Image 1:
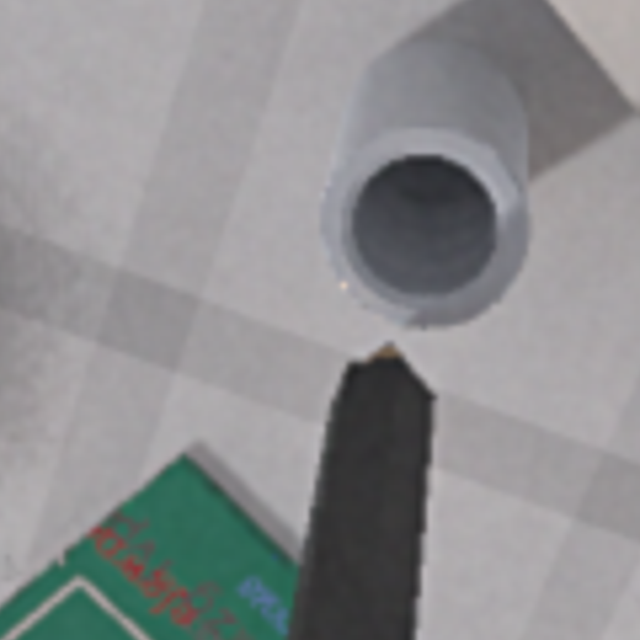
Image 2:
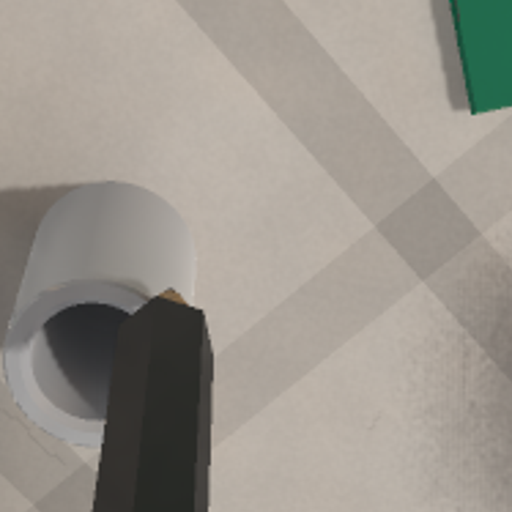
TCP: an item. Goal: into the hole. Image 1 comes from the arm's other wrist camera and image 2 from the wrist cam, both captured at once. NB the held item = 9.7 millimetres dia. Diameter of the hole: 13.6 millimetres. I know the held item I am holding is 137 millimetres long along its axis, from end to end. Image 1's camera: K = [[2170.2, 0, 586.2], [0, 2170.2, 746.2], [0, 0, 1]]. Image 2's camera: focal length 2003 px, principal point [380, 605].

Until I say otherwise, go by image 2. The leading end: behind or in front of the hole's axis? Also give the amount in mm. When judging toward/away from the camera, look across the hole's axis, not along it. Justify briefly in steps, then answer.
Image 2: leading end at [170, 292], hole at [94, 366]
Image 1: leading end at [390, 346], hole at [425, 230]
Let g be the gap along the axis, d the offset away from image 2's camera, and s the offset to the right in image 2
s ≈ 6.6 mm
In image 2 it looks -9.1 mm out along the axis: 0.4 g + 0.91 d - 0.03 s = -9.1
In image 1 it looks 11.1 mm out along the axis: 0.31 g - 0.87 d + 0.38 s = 11.1
Solving: g = 0.1 mm, d = -9.8 mm
Final answer: 9.8 mm in front
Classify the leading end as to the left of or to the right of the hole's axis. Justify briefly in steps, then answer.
Leading end at [170, 292], hole at [94, 366]
Gap along the axis ≈ 0.2 mm
Pushed straight in, it lands at [170, 291]
Its miss has a component of 63.9 px to the right
Scale that way ≈ 9.62 px/mm
Offset = 63.9 / 9.62 = 6.6 mm
Final answer: Right
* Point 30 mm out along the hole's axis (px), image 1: [413, 346]
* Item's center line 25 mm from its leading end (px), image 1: [375, 456]
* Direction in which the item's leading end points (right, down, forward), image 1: [-0.03, -0.53, 0.85]
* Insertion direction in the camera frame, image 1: [-0.03, -0.52, 0.86]
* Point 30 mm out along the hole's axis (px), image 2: [70, 494]
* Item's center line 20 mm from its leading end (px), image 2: [164, 367]
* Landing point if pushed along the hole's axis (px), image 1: [390, 346]
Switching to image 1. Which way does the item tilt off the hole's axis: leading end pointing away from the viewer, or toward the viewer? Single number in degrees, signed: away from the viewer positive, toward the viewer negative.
-1
